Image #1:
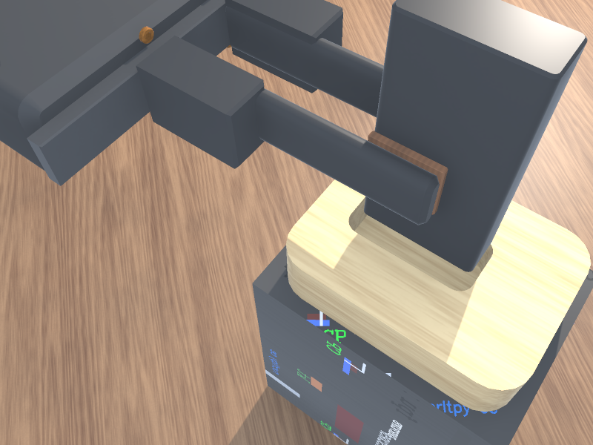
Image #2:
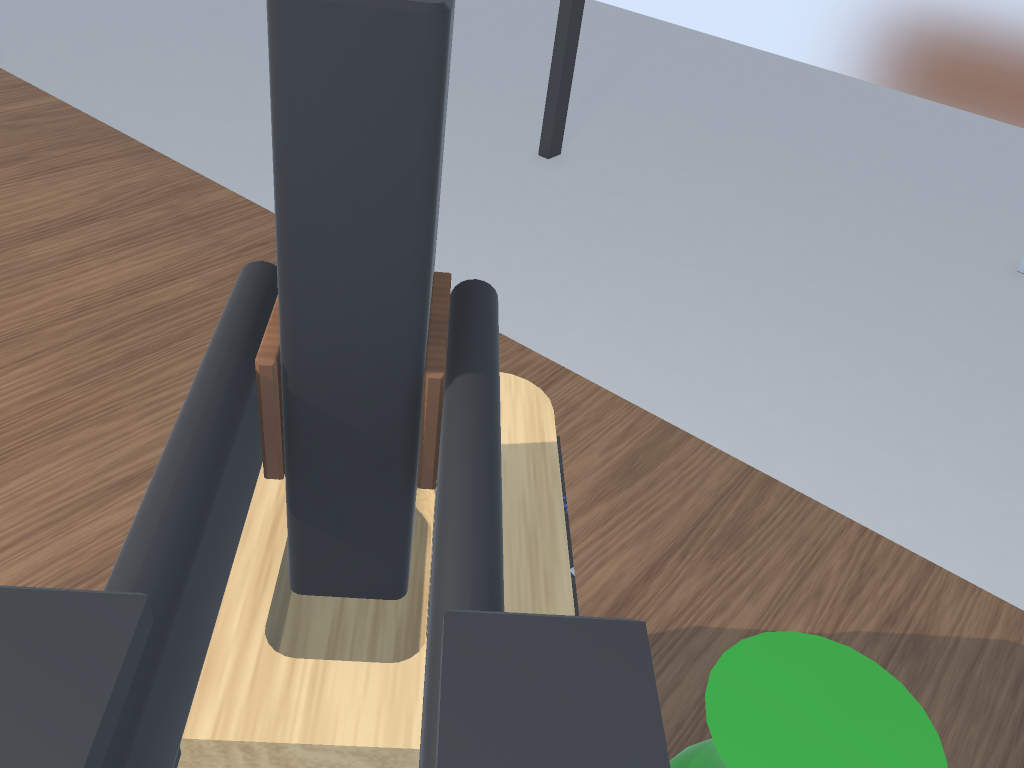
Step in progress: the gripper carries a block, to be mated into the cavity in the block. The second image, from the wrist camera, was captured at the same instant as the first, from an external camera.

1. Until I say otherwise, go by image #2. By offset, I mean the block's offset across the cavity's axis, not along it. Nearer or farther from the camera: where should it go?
nearer
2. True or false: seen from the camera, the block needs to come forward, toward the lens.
True
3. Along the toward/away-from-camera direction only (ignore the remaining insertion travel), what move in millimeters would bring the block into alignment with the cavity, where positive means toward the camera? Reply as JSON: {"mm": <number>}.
{"mm": 1.4}
